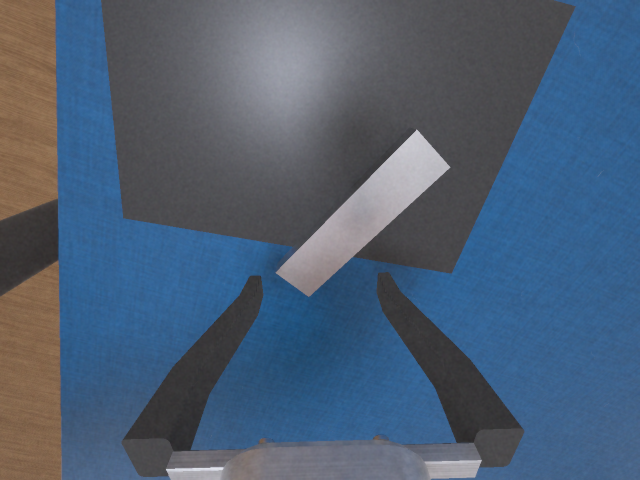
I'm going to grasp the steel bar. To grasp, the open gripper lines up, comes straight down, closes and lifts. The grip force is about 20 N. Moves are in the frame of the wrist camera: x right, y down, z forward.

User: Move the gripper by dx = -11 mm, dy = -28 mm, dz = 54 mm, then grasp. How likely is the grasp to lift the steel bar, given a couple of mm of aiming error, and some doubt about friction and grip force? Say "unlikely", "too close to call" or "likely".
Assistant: unlikely

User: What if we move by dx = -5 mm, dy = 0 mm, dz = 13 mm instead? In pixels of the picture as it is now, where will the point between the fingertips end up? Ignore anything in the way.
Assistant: (312, 281)

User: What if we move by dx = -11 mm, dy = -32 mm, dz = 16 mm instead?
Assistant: (304, 235)
